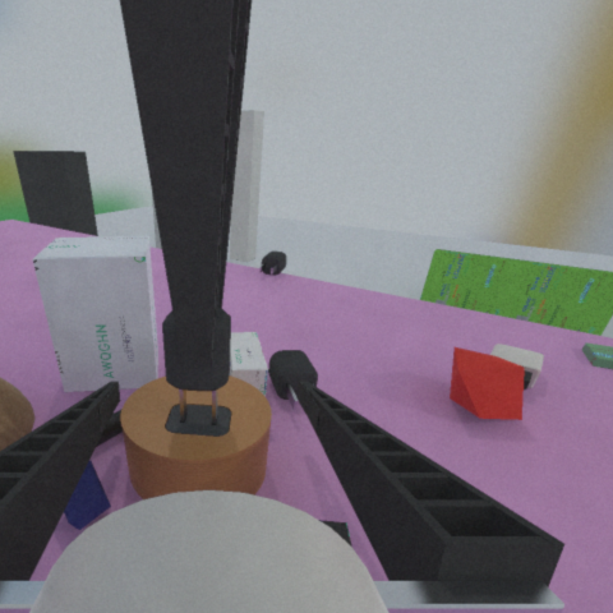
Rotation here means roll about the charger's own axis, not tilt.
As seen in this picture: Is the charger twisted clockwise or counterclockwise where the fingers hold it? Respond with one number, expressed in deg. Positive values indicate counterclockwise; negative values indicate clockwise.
0.0
